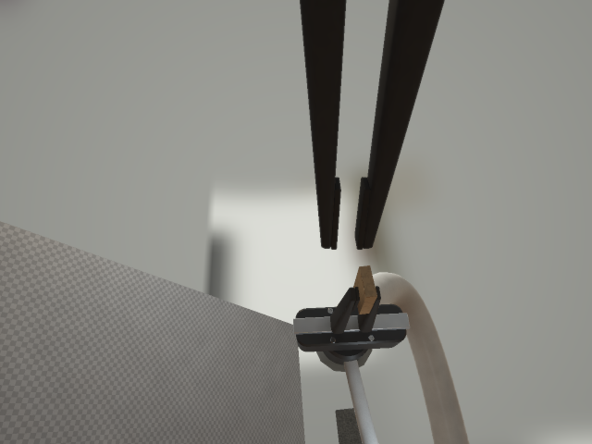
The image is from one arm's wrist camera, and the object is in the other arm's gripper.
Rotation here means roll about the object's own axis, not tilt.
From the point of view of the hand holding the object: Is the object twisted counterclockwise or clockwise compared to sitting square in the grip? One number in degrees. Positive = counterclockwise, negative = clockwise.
-4
